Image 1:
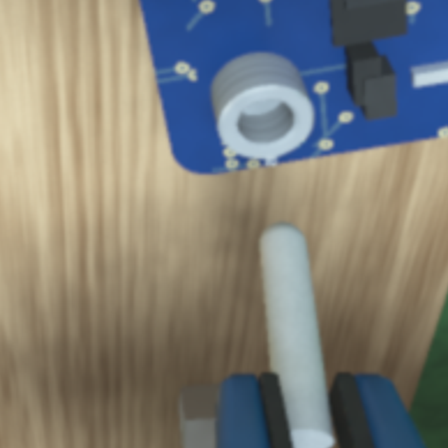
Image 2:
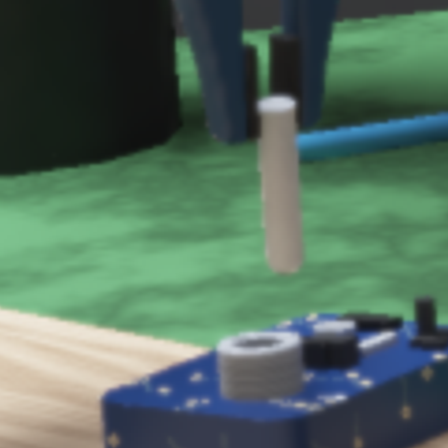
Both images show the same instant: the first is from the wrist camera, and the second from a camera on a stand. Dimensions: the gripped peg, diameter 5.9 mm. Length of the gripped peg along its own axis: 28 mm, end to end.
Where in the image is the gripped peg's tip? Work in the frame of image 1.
(280, 226)

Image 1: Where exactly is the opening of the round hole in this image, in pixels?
(266, 124)

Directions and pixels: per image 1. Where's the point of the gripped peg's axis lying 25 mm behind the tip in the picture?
(302, 413)

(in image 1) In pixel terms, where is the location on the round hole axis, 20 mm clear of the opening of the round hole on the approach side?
(299, 232)

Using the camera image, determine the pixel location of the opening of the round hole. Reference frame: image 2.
(259, 341)

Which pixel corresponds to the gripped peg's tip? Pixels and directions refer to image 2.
(286, 272)

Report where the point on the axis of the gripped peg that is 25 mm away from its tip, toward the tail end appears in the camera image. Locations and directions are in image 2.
(276, 122)

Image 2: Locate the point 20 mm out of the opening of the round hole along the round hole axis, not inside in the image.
(248, 217)

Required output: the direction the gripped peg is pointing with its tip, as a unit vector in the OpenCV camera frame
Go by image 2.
[0.03, 0.94, 0.33]

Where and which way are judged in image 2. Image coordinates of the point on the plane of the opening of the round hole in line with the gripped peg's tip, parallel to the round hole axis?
(292, 346)

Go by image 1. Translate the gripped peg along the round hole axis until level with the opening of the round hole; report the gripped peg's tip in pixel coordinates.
(263, 165)

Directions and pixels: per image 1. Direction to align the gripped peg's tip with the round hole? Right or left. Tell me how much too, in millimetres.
Right, 2.0 mm

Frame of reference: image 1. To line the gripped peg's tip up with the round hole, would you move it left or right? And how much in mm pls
Right, 2.0 mm

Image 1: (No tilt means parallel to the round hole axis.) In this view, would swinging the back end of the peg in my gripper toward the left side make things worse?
Yes

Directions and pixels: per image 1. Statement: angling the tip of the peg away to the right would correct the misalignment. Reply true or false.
false

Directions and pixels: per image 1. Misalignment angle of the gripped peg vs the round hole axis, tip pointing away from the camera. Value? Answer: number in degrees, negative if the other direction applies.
-6

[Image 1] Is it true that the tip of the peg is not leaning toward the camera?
No

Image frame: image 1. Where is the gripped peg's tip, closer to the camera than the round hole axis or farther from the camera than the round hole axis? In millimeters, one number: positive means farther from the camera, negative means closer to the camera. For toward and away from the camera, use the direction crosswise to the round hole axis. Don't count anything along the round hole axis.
+7.4

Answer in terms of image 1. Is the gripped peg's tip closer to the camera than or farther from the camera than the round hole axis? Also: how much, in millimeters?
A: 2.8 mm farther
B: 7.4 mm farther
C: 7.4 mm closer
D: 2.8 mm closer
B
